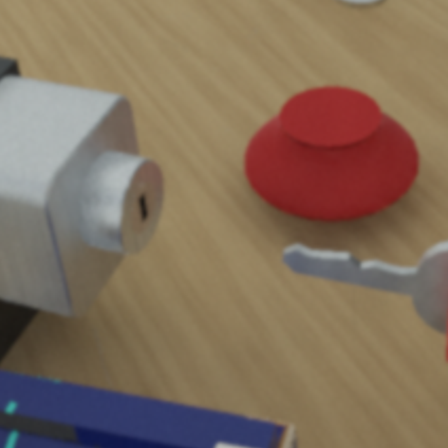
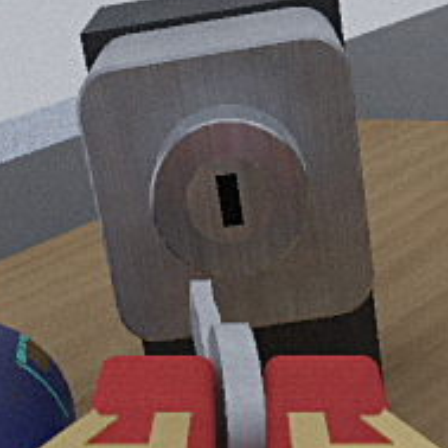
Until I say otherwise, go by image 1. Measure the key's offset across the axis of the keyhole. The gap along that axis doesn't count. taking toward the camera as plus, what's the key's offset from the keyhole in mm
+2 mm
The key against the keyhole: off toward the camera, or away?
toward the camera
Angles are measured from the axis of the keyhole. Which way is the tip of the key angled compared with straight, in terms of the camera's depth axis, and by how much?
Toward the camera, 6.5°
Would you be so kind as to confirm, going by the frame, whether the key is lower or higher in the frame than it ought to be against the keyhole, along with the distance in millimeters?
Lower, 4 mm
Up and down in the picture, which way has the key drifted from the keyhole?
Down
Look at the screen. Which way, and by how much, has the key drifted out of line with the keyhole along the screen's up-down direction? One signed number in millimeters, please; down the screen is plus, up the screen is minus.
+4 mm
